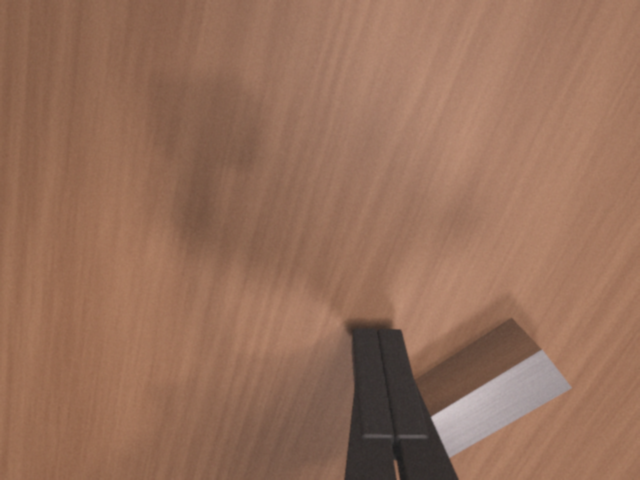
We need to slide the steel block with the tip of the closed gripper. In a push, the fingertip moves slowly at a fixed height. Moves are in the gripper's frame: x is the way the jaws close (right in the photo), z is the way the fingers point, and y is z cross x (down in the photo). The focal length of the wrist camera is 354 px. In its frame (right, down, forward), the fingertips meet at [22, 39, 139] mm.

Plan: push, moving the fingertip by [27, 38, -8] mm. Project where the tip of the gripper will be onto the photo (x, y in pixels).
[435, 418]

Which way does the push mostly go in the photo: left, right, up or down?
down

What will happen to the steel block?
It slides, and turns counterclockwise by about 45° (seen from above).
